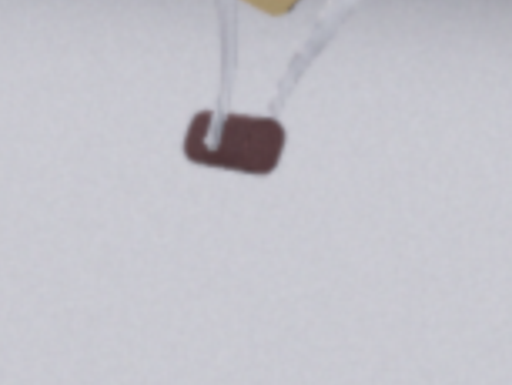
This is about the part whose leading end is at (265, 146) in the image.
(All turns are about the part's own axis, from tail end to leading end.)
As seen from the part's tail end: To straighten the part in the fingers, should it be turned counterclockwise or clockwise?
counterclockwise
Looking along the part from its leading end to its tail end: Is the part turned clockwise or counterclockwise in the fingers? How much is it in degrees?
7° counterclockwise
